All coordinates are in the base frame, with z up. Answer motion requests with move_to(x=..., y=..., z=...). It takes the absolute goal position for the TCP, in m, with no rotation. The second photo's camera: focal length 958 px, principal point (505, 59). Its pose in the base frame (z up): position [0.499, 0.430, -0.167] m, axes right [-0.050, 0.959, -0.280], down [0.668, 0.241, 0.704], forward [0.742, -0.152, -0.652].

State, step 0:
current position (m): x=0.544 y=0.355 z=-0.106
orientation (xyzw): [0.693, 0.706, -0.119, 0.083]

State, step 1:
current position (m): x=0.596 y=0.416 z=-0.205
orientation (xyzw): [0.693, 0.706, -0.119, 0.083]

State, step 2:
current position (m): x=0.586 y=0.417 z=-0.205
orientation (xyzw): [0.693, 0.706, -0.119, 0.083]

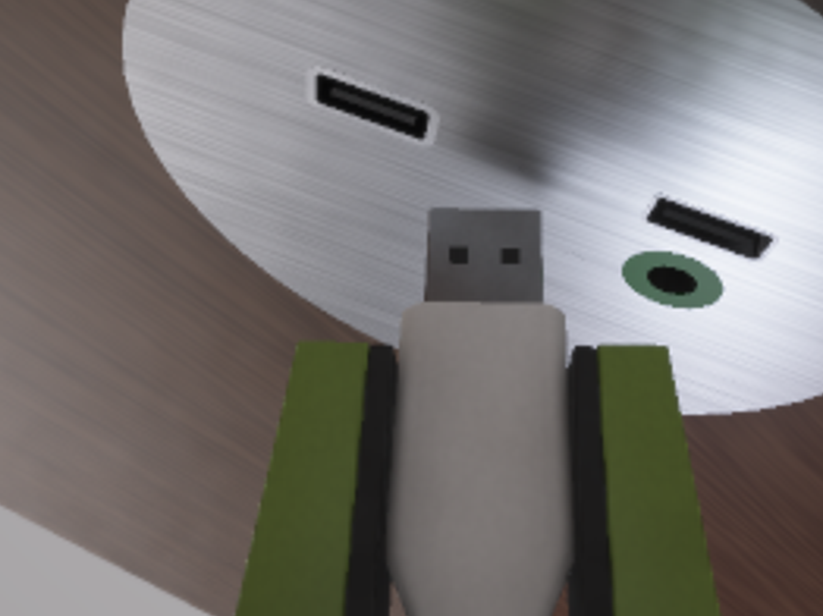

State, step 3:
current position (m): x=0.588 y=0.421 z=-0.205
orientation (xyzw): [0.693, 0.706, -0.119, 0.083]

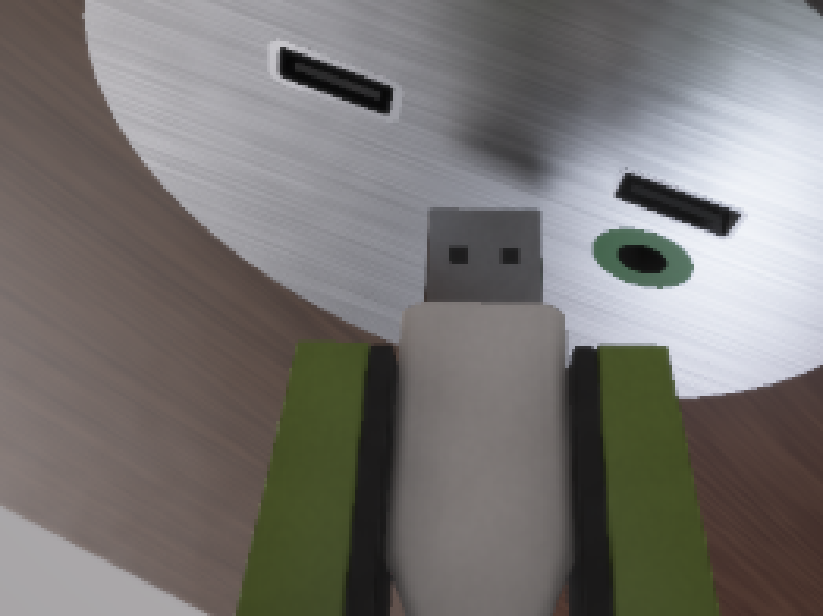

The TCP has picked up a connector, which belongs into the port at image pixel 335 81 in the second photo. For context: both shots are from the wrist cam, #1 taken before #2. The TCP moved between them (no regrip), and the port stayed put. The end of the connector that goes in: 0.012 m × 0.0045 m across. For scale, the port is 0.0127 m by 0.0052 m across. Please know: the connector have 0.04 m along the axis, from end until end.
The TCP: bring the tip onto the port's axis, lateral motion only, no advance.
move_to(x=0.577, y=0.403, z=-0.205)
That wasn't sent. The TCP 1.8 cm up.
move_to(x=0.588, y=0.421, z=-0.187)
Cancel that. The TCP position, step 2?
x=0.586 y=0.417 z=-0.205
